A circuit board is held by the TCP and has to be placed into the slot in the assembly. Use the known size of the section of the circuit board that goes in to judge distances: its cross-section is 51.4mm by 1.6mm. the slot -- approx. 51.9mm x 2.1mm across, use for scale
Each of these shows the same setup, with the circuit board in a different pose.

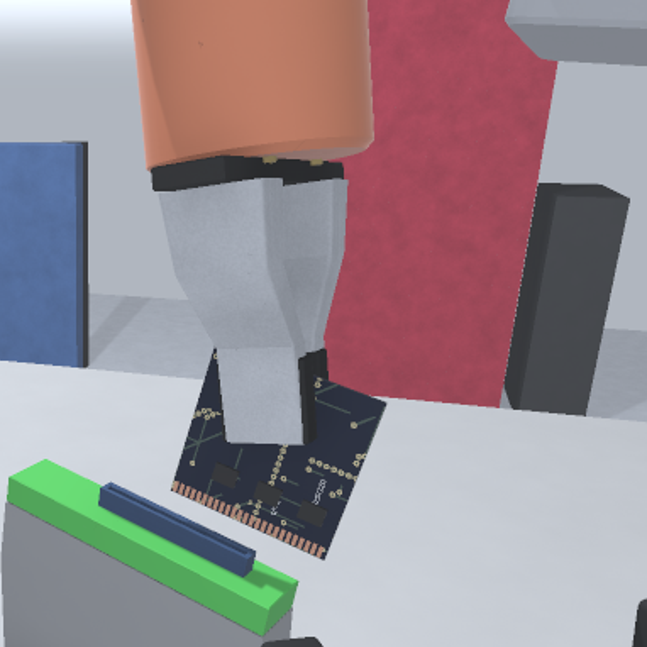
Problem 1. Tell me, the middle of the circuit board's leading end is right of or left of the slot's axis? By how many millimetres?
22 mm right
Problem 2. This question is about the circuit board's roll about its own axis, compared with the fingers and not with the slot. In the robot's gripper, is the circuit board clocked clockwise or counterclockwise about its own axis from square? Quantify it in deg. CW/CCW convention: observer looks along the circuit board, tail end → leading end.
6.1° counterclockwise
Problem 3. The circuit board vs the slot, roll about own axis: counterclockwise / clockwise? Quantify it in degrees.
8.2° counterclockwise
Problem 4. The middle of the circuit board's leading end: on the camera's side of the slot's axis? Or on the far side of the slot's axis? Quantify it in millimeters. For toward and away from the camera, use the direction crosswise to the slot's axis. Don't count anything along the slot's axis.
4 mm to the camera's side
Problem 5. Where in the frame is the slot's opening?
(175, 518)
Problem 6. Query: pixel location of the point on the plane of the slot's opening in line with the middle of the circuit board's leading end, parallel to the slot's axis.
(241, 539)
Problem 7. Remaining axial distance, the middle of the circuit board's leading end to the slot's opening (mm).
6 mm

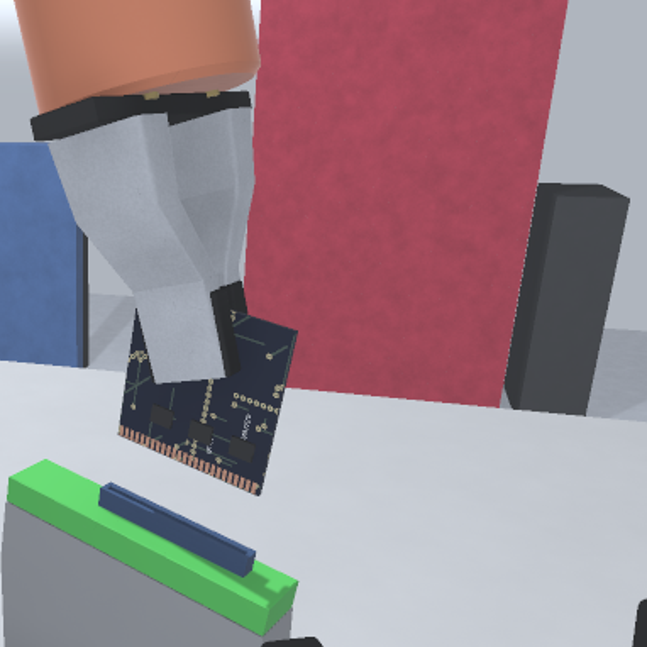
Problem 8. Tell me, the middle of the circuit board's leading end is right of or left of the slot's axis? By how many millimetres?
0 mm
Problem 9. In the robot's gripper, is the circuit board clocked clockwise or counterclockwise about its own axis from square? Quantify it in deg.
2.5° clockwise
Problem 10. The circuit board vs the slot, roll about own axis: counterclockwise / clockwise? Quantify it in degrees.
0.0°
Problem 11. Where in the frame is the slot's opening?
(175, 518)
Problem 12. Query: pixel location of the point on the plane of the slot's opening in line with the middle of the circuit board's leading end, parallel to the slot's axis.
(175, 518)
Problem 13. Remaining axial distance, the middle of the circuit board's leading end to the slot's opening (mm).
20 mm

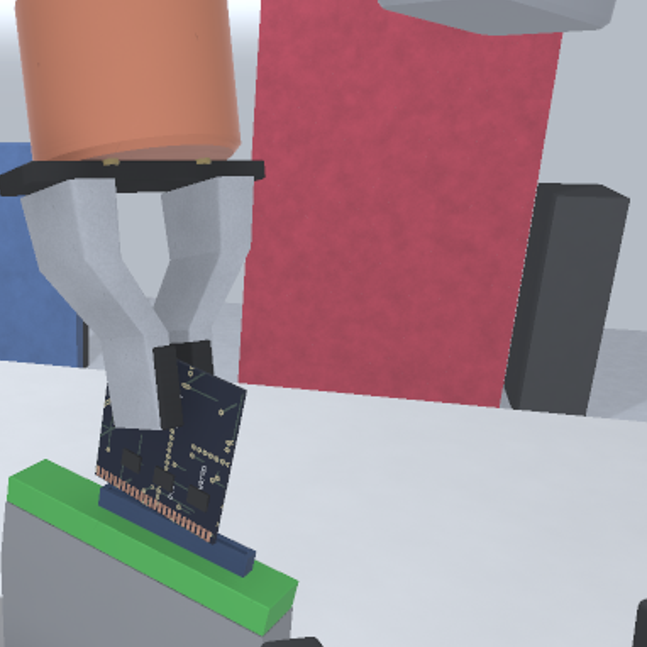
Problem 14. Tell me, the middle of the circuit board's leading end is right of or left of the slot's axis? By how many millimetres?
8 mm left
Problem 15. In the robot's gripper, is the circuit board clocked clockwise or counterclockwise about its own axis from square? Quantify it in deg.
10.8° counterclockwise
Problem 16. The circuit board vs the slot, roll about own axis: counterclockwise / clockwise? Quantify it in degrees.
8.3° clockwise
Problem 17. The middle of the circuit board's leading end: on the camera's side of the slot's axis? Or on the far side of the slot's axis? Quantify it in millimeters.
3 mm to the far side
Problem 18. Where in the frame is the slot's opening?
(175, 518)
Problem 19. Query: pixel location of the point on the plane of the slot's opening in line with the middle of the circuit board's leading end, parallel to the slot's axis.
(151, 508)
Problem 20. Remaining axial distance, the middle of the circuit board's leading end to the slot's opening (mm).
0 mm
